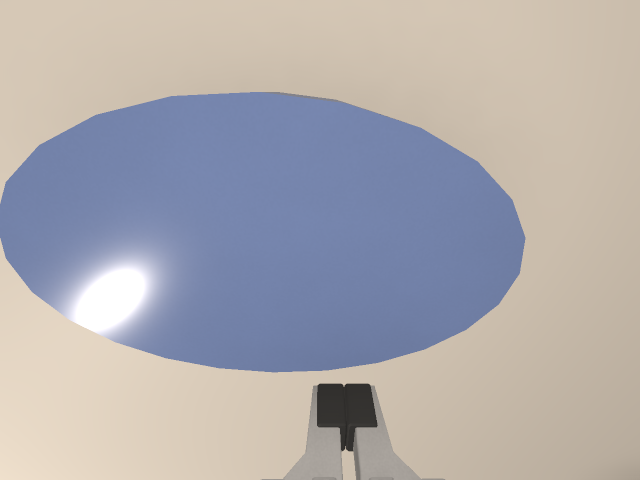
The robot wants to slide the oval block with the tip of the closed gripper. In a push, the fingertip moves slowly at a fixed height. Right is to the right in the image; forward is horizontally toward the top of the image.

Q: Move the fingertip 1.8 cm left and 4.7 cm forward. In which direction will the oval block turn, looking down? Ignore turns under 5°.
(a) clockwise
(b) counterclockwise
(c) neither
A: c

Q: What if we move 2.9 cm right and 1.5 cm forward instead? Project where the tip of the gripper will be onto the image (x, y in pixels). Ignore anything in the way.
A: (425, 368)

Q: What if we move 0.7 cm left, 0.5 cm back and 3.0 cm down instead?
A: (323, 345)

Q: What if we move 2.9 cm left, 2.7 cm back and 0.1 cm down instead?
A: (273, 434)

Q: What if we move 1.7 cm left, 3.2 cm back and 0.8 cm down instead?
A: (303, 425)
